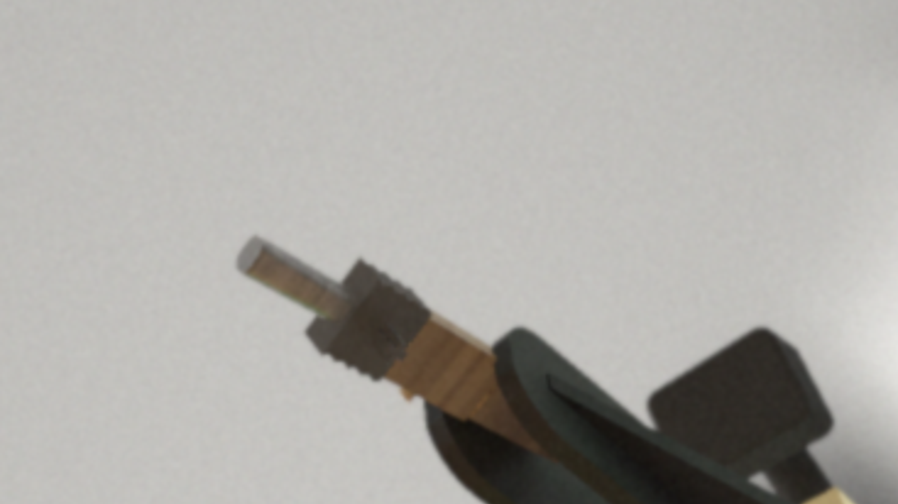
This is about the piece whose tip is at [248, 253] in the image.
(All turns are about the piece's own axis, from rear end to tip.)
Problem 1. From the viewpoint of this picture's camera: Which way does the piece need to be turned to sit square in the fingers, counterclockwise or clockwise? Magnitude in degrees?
clockwise, 20 degrees
